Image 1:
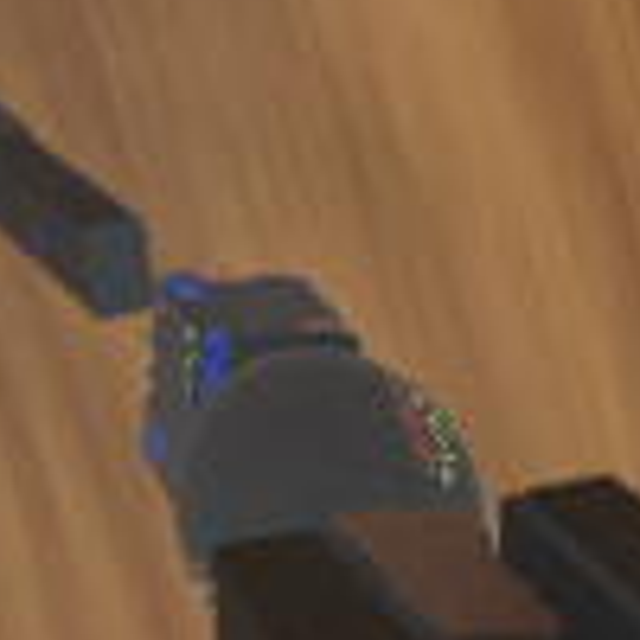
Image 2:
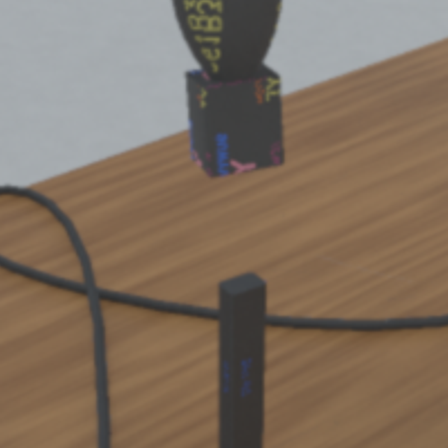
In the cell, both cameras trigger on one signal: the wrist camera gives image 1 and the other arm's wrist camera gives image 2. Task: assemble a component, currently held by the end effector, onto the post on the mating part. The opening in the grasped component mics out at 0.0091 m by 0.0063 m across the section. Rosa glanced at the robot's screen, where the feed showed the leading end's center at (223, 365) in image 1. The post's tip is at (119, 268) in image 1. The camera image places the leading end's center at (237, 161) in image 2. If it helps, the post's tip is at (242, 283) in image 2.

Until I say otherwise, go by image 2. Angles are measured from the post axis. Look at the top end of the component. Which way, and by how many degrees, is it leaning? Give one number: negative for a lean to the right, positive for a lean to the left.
+3.7°

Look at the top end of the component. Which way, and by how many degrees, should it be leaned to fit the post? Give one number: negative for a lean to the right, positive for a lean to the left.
-3.7°

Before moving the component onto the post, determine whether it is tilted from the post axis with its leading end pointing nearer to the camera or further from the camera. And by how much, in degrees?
Nearer, 4.7°

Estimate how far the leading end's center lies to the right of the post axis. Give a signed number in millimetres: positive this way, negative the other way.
-1.1

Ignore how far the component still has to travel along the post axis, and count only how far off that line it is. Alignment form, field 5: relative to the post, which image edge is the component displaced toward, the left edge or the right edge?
Left edge

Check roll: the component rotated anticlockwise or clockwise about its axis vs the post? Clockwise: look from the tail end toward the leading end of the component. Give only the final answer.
Clockwise

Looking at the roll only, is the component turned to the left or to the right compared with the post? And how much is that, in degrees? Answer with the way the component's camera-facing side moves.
Left, 14.4°

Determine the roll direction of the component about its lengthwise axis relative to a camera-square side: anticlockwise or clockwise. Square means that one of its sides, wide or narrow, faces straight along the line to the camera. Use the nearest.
Anticlockwise
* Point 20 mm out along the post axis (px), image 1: (184, 323)
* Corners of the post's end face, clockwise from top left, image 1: (79, 229), (142, 213), (158, 307), (95, 323)
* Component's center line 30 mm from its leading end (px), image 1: (310, 489)
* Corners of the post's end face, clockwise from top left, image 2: (216, 282), (251, 270), (268, 283), (232, 295)
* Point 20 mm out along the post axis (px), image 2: (243, 192)
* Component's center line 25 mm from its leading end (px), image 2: (229, 32)
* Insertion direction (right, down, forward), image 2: [0.01, 0.89, 0.45]
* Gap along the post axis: 27.4 mm
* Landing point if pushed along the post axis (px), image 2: (236, 287)
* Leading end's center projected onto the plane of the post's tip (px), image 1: (130, 286)
